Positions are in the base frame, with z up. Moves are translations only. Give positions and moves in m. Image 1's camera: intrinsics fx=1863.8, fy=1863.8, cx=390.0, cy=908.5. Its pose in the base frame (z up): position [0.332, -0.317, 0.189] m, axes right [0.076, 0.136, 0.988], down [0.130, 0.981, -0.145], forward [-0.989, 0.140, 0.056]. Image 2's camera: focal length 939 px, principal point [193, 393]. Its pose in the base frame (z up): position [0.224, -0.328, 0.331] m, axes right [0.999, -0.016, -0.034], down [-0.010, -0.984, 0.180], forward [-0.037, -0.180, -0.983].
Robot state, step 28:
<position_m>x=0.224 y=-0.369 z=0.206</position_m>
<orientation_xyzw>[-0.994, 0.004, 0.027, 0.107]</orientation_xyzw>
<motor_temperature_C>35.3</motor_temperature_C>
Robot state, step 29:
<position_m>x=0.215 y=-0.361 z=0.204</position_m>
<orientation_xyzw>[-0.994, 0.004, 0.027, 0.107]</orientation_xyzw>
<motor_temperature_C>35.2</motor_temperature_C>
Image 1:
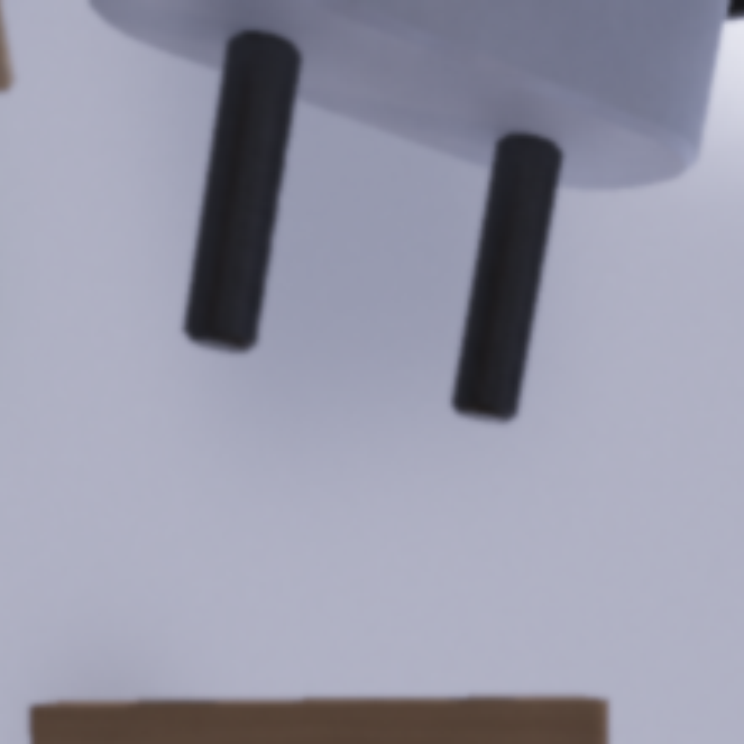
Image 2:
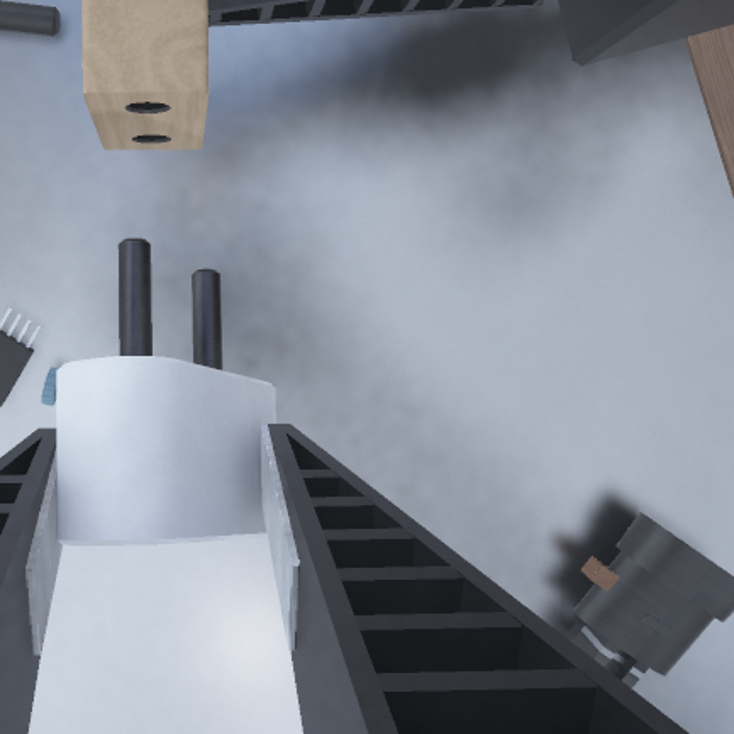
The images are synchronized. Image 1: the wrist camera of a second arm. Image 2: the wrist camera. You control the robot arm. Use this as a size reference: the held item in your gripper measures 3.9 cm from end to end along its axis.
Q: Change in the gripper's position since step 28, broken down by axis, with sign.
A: x=-0.009 y=0.008 z=-0.002
